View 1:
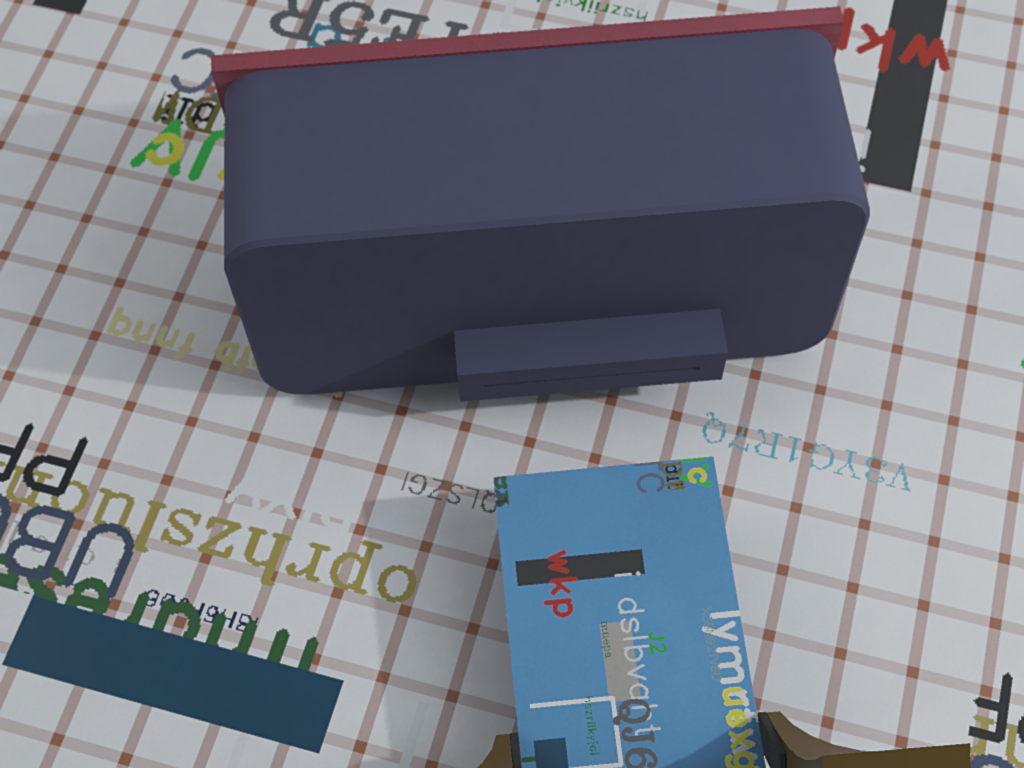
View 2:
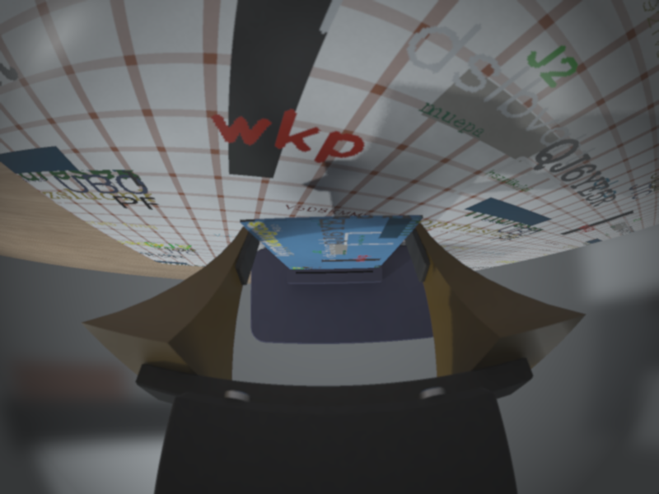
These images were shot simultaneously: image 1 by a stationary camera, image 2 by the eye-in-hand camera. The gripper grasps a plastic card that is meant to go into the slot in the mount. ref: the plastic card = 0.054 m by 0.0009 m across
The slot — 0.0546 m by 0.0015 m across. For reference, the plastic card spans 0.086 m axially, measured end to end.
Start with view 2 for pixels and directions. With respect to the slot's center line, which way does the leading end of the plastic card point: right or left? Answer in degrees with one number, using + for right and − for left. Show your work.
Leading end at x=334, y=267
50 mm back along its center line: x=333, y=248
If it were straight, that would be at x=334, y=252
The difference has a component of 1.2 px left
At about 2.41 px/mm, that's 1.2 / 2.41 = 0.5 mm
Its rear end leans asin(0.5 / 50) = 1° that way, so its leading end points right
So: 1
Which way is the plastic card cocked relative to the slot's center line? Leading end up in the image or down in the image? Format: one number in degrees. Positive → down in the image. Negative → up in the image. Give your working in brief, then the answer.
Leading end at x=334, y=267
50 mm back along its center line: x=333, y=248
If it were straight, that would be at x=334, y=252
The difference has a component of 4.1 px up in the image
At about 2.36 px/mm, that's 4.1 / 2.36 = 1.7 mm
Its rear end leans asin(1.7 / 50) = 2° that way, so its leading end points down in the image
So: 2
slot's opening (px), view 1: x=592, y=377
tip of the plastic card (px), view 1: x=603, y=467
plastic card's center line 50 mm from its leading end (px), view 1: x=630, y=667
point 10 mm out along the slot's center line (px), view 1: x=596, y=412
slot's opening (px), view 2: x=334, y=272
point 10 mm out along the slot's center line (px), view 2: x=334, y=270
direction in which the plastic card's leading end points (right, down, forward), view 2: [0.04, 0.26, 0.97]
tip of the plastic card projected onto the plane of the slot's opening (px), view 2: x=334, y=272
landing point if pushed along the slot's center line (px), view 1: x=592, y=377
